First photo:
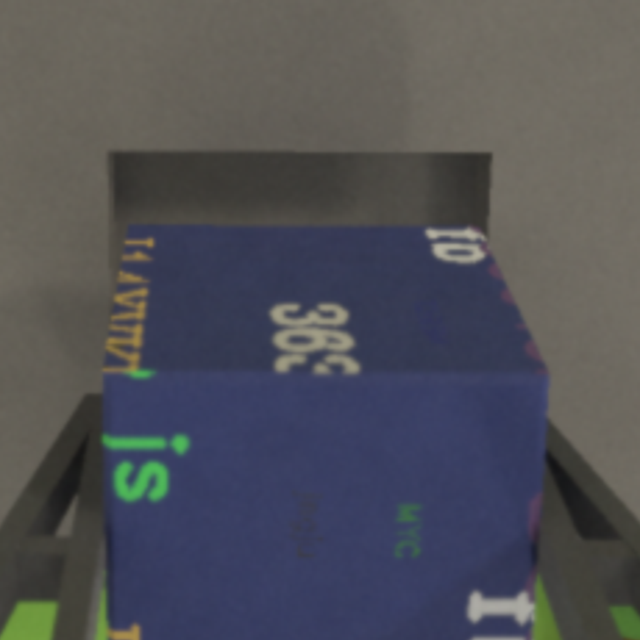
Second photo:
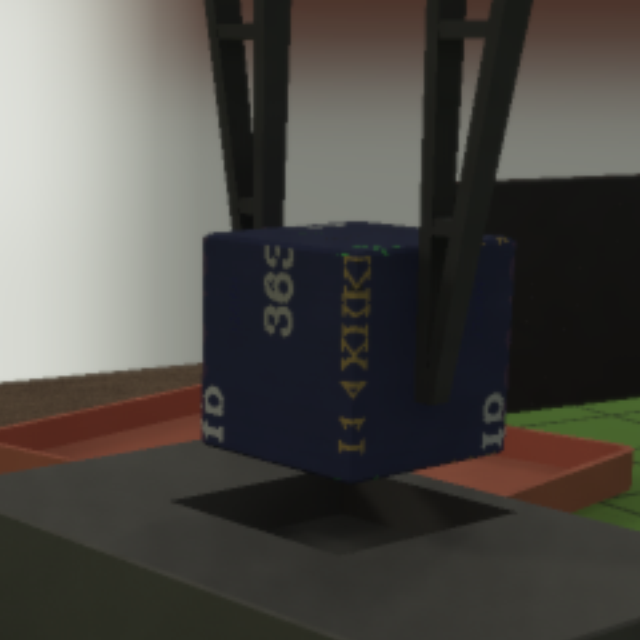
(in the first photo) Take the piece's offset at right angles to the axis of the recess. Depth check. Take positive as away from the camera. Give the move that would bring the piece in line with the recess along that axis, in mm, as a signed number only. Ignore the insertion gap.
-1.9
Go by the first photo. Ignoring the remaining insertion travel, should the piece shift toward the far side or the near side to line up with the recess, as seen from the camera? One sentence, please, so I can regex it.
It should shift toward the near side.
